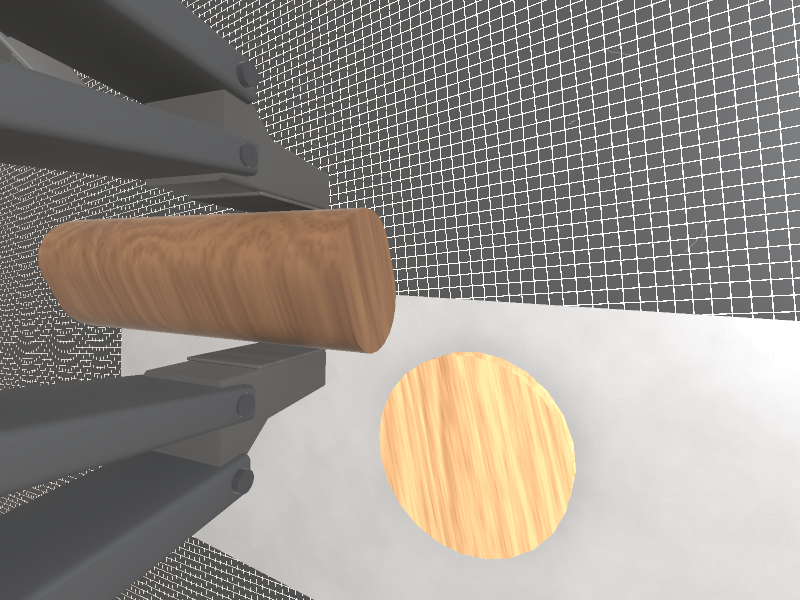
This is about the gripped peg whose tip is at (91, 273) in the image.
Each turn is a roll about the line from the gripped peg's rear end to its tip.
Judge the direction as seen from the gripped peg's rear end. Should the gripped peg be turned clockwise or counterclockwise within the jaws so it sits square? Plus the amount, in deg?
27 degrees clockwise

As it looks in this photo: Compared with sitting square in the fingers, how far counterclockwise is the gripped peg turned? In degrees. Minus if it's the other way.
27

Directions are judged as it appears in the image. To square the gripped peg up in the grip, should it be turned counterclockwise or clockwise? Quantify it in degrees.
27 degrees clockwise

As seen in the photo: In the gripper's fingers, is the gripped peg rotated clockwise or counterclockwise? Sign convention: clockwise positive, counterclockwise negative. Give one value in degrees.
-27
